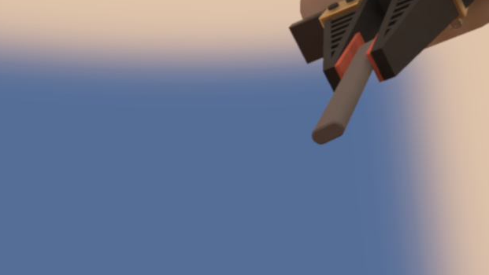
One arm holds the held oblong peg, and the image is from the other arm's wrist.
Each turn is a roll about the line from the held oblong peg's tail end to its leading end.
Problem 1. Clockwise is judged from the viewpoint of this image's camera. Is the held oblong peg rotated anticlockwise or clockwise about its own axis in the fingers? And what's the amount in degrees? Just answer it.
anticlockwise, 5°

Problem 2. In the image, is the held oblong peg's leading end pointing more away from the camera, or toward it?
toward
